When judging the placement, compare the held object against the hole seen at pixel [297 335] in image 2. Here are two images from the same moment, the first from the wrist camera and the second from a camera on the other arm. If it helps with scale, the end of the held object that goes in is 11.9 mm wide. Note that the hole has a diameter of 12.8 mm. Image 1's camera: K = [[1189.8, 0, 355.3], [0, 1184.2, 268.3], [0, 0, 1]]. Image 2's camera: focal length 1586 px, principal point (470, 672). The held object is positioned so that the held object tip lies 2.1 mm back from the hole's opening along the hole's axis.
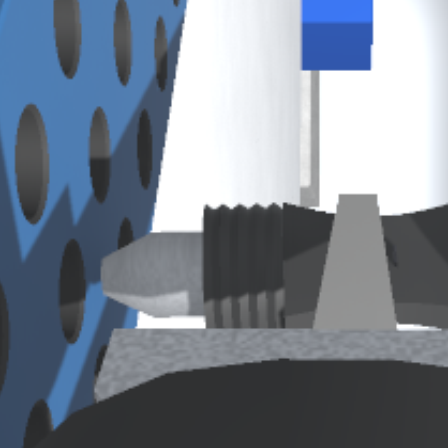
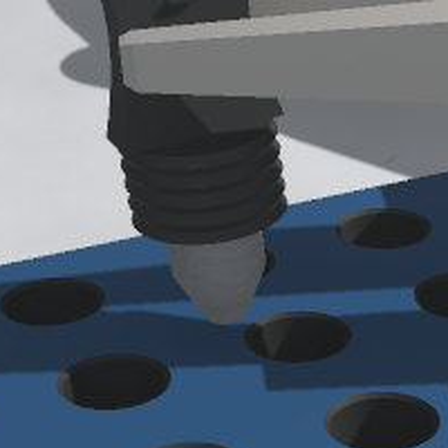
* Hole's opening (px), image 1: (72, 291)
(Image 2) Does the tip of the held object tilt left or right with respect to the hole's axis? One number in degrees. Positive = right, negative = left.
4
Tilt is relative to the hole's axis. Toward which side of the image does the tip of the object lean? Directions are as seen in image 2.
Right
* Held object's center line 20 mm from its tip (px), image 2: (202, 165)
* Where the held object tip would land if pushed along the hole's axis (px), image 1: (89, 276)
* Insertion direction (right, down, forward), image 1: [-1.00, 0.00, 0.01]
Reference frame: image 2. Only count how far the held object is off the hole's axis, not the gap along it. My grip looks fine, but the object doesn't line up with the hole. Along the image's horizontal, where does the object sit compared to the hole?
To the left of it.
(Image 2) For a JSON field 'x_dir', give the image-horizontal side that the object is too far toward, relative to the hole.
left
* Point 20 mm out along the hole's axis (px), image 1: (226, 292)
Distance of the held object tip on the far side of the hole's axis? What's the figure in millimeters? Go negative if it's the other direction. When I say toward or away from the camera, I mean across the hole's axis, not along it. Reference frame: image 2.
2.7
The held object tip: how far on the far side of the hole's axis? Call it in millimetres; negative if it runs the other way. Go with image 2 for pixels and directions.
2.7
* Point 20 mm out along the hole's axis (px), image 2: (289, 187)
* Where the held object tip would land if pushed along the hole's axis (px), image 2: (228, 329)
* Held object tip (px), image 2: (226, 314)
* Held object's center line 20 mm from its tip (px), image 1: (249, 272)
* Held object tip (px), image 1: (104, 276)
